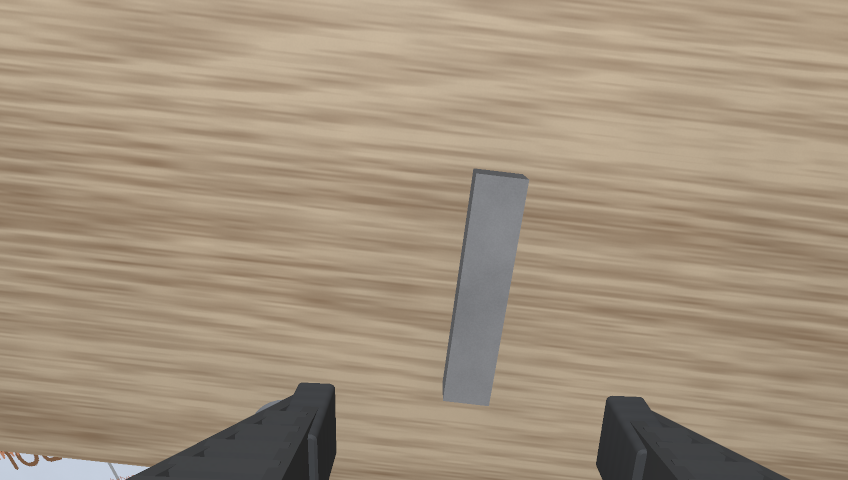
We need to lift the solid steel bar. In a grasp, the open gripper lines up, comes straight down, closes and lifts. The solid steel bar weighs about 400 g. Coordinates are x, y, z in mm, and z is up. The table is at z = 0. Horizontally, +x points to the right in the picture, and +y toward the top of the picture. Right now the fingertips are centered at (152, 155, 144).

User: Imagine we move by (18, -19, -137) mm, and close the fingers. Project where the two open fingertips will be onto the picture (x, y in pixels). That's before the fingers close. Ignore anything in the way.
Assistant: (427, 281) and (544, 285)

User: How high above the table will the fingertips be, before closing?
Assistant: 7 mm

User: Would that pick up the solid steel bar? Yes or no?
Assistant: Yes

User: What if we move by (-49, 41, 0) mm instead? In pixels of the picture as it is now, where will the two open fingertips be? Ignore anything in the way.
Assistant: (89, 244) and (379, 255)

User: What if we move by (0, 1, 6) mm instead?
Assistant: (331, 432) and (610, 445)
